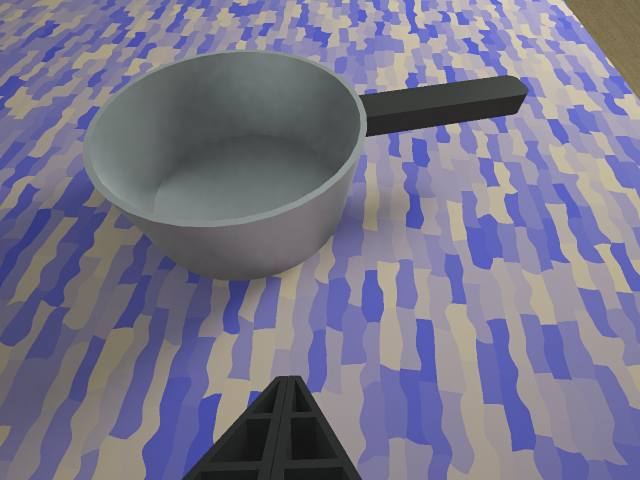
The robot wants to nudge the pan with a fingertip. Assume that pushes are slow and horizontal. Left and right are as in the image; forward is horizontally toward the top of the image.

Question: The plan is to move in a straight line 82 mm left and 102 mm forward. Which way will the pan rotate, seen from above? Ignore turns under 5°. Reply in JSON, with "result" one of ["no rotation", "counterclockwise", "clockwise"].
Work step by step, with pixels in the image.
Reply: The push goes from (289, 395) to (138, 179).
In the image, it goes mostly up.
The center of mass is at (252, 170). Projected to the push's height, it's at (243, 129).
The push's line passes left of the center of mass.
Pushing up, left of the center of mass, turns it clockwise.
Answer: {"result": "clockwise"}

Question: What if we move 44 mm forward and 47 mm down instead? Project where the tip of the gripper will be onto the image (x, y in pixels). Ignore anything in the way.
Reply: (300, 324)

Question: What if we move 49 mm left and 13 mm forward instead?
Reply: (155, 355)

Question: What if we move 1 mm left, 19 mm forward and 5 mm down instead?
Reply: (291, 344)

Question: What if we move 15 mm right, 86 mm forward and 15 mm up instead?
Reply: (329, 181)

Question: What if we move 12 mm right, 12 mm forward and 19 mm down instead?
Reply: (323, 374)

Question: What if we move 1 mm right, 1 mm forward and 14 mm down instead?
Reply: (295, 399)
